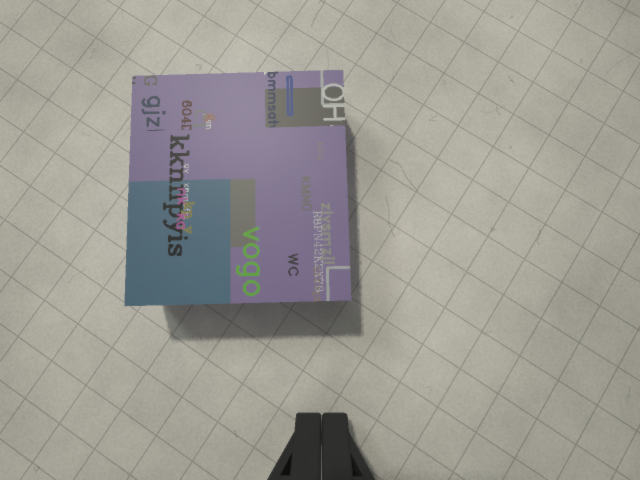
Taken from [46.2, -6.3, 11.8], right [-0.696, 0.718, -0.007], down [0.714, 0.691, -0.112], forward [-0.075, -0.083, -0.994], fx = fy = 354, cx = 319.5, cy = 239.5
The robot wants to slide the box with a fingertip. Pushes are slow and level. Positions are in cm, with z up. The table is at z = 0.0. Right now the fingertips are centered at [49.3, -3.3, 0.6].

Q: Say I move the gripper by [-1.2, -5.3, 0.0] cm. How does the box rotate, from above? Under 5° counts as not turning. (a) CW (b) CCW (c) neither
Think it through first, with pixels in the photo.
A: The push goes from [321, 425] to [228, 274].
In the photo, it goes mostly up.
The center of mass is at [246, 193]. Projected to the push's height, it's at [249, 197].
The push's line passes left of the center of mass.
Pushing up, left of the center of mass, turns it clockwise.
Answer: a

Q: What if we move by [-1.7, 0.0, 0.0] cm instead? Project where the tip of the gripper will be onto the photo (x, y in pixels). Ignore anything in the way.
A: [359, 382]
